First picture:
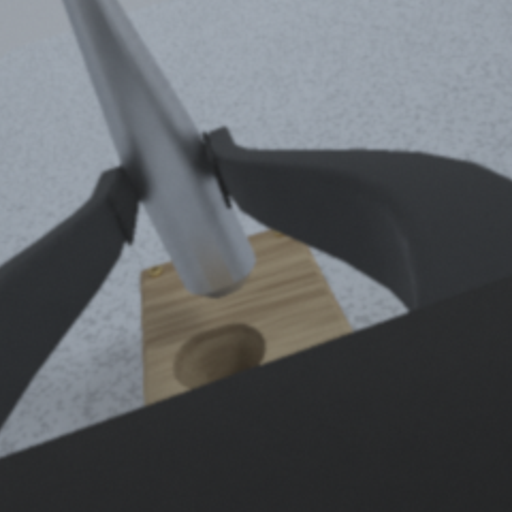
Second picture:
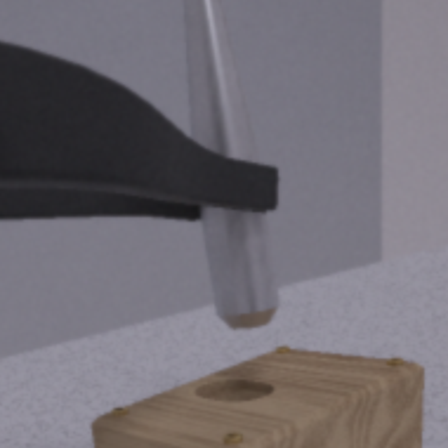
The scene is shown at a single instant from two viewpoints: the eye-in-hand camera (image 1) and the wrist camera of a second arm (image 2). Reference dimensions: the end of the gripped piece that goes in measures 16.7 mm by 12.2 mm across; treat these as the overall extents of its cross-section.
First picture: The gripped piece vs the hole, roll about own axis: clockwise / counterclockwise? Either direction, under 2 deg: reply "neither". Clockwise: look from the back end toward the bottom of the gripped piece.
neither

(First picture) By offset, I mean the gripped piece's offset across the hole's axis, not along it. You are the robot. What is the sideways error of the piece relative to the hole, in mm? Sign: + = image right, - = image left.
+6.8 mm

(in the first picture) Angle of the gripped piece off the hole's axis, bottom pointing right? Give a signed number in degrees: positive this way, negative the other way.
+6

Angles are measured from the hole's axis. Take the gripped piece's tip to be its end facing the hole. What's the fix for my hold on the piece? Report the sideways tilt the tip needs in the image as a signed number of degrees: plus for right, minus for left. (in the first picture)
-6°

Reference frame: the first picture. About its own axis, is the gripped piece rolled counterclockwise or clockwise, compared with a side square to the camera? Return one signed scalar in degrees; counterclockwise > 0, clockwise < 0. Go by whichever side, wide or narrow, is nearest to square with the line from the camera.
-7
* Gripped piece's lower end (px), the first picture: (226,284)
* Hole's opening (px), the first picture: (218,354)
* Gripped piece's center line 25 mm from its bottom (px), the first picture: (181,190)
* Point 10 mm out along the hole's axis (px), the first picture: (206,320)
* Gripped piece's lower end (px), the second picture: (249,326)
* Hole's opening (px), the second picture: (233,390)
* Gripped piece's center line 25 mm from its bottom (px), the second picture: (234,220)
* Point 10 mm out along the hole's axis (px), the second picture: (230,352)
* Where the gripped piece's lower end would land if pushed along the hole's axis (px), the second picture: (254,393)
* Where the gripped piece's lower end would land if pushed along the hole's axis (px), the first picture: (247,345)
